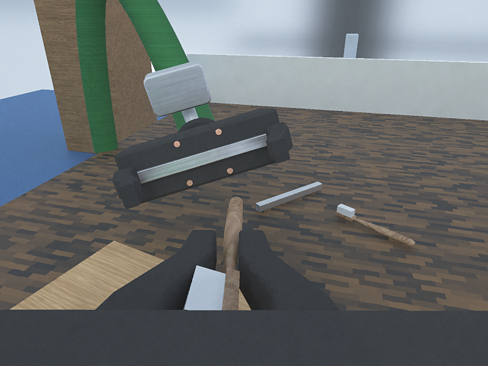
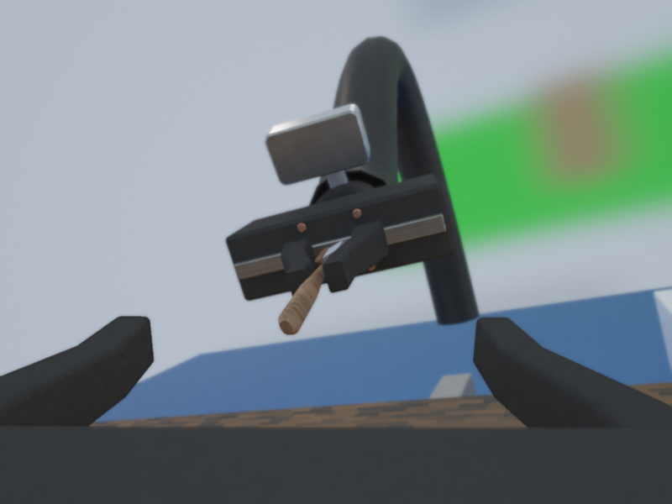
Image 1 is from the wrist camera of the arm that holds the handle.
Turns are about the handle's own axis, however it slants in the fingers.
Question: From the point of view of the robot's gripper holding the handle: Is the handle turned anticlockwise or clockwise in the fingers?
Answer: clockwise
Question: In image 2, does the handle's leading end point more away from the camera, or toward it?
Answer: toward
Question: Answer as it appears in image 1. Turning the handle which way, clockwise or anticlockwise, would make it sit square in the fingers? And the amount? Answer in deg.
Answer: anticlockwise, 18°
